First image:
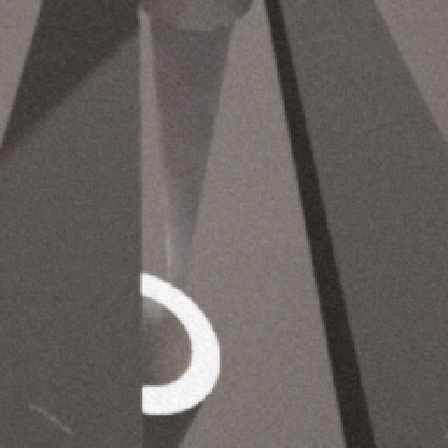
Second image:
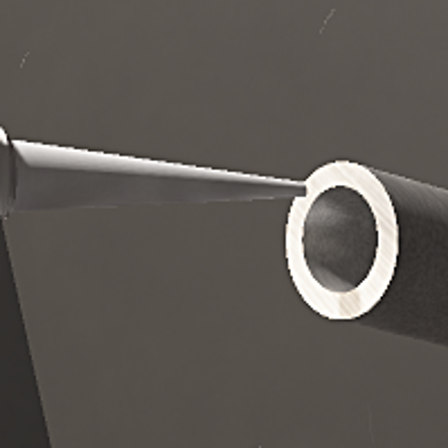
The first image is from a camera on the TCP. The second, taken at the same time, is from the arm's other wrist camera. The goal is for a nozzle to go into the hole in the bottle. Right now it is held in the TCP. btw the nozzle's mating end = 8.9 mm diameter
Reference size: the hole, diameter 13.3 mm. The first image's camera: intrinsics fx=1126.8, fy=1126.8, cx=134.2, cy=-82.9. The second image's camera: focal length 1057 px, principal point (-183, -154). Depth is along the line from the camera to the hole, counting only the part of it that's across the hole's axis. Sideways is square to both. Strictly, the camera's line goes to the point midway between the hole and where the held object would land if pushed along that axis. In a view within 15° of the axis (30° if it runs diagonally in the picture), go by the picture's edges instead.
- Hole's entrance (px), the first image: (139, 337)
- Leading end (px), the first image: (177, 284)
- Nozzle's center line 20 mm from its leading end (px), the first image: (185, 150)
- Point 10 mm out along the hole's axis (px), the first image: (167, 278)
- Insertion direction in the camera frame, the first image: [-0.31, 0.83, 0.46]
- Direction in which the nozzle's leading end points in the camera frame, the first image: [-0.02, 0.88, 0.48]
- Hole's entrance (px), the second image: (338, 238)
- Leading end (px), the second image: (303, 189)
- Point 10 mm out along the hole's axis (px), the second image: (273, 220)
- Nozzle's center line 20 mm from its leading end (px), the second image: (152, 182)
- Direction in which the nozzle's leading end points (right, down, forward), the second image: [1.00, 0.06, 0.04]
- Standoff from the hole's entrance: 5.5 mm
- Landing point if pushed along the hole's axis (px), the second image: (339, 199)
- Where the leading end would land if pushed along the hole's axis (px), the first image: (162, 315)

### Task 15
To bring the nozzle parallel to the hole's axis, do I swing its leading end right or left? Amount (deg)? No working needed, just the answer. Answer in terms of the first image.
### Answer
16 degrees left

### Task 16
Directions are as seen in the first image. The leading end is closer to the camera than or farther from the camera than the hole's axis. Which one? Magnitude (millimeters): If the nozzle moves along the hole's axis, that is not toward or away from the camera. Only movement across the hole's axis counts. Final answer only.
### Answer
4.7 mm farther
